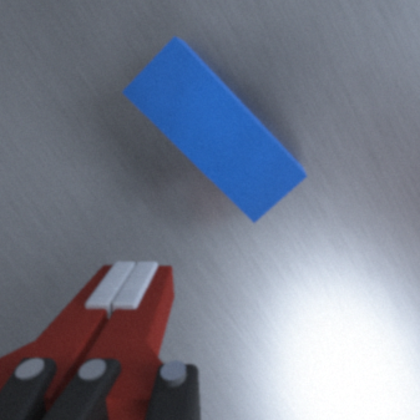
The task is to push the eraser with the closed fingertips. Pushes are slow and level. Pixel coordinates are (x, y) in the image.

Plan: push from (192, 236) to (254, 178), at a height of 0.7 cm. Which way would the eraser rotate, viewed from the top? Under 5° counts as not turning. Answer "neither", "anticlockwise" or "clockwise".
anticlockwise
